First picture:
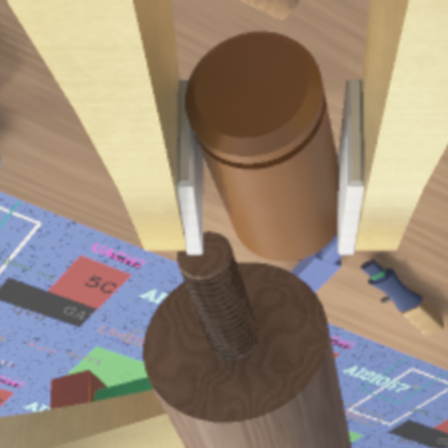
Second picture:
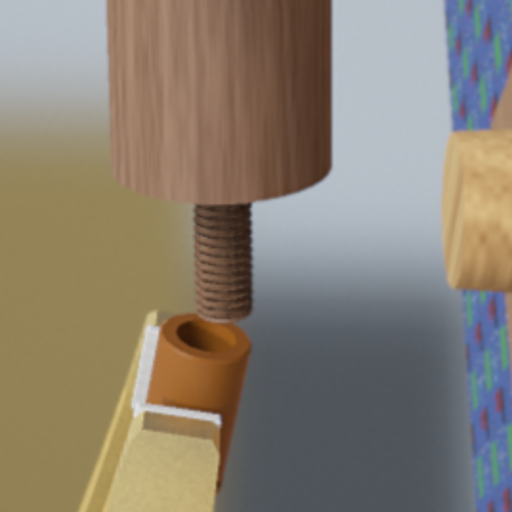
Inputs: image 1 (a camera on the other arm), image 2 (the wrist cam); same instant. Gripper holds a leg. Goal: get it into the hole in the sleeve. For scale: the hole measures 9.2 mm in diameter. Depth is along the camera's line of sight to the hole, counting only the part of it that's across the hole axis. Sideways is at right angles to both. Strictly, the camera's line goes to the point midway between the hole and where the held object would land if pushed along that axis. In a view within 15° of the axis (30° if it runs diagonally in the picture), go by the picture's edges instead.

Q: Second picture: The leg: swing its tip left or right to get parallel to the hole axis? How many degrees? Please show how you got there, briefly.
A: Tip at (224, 310)
30 mm back along its center line: (220, 98)
If it were straight, that would be at (268, 102)
The difference has a component of 47.1 px left
At about 7.78 px/mm, that's 47.1 / 7.78 = 6.1 mm
Its tail end leans asin(6.1 / 30) = 12° that way, so its tip points right
So: 12 deg left

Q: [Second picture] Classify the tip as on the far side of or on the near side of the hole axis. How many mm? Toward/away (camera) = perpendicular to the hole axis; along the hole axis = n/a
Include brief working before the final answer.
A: The second picture: tip at (224, 310), hole at (206, 335)
The first picture: tip at (203, 253), hole at (288, 209)
Let g be the gap along the axis, d the offset away from the second picture's camera, and s the offset to the right in the second picture
s ≈ 1.9 mm
In the second picture it looks 3.7 mm out along the axis: 0.88 g + 0.48 d = 3.7
In the first picture it looks -12.6 mm across the axis (right is positive): 0.99 d + 0.17 s = -12.6
Solving: g = 11.3 mm, d = -13.1 mm
So: 13.1 mm to the near side
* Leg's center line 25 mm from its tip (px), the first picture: (239, 353)
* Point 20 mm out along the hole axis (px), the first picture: (309, 277)
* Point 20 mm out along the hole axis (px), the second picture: (231, 214)
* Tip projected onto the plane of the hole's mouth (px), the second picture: (209, 383)
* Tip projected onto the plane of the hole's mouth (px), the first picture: (183, 213)
